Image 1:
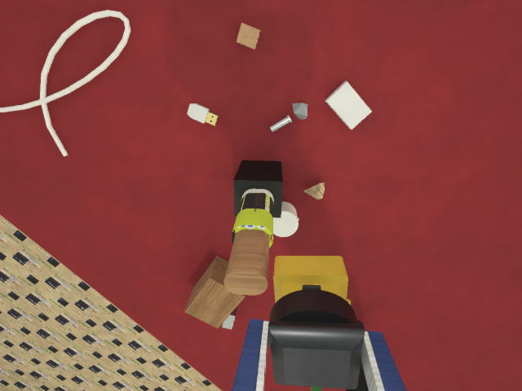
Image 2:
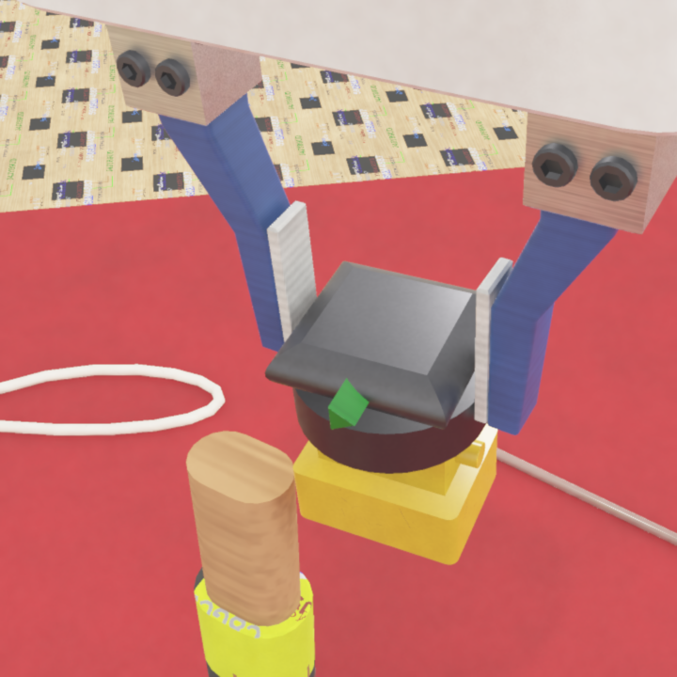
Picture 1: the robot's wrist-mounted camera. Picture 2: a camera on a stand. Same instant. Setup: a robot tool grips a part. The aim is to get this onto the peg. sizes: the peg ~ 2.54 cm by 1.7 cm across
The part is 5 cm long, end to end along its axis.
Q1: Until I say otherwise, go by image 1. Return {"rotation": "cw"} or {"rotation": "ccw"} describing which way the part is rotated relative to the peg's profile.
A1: {"rotation": "ccw"}
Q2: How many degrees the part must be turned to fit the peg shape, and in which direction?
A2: 5.4° clockwise
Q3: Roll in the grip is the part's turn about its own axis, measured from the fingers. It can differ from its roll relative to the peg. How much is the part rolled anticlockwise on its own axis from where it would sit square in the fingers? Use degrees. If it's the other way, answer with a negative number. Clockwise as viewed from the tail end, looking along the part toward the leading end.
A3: 5.4
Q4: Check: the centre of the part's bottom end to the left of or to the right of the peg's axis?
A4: right
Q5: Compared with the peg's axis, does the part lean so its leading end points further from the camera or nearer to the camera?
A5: nearer
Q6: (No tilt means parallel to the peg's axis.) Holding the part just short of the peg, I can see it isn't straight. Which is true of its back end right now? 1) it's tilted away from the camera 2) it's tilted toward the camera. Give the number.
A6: 1
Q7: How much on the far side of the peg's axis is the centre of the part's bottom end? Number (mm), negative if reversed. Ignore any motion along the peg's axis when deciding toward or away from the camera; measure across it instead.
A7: -8
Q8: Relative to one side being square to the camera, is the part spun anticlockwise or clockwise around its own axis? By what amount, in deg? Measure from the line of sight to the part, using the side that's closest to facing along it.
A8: 3.5 degrees clockwise
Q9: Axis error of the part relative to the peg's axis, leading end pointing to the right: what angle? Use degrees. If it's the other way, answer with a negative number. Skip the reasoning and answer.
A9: 3.4
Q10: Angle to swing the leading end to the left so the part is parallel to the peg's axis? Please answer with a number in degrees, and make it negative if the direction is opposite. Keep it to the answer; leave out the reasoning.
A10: 3.4
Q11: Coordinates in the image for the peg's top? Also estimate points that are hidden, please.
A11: [245, 283]
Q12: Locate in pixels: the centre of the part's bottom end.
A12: [308, 275]
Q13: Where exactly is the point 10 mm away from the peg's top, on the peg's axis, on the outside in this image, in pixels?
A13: [243, 296]
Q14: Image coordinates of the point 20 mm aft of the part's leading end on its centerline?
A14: [310, 304]
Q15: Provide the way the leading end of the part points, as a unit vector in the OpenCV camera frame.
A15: [0.11, -0.43, 0.90]
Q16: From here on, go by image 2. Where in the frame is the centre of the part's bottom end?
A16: [398, 493]
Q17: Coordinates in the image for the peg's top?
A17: [240, 466]
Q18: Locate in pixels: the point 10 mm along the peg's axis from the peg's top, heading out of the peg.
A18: [237, 434]
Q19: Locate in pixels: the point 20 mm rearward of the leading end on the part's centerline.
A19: [394, 429]
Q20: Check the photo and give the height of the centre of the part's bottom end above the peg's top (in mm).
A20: 2
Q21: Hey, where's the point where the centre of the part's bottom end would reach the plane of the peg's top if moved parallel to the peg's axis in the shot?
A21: [398, 498]
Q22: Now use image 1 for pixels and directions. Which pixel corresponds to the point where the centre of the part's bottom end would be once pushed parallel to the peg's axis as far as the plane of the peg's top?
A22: [307, 273]
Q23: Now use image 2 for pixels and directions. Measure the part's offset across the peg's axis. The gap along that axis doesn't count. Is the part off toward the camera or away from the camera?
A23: toward the camera
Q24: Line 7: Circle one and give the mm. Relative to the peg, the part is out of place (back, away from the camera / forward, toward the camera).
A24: Forward, toward the camera, 11 mm
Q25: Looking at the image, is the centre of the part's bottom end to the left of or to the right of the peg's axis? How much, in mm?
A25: 34 mm right
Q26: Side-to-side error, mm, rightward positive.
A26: 34 mm
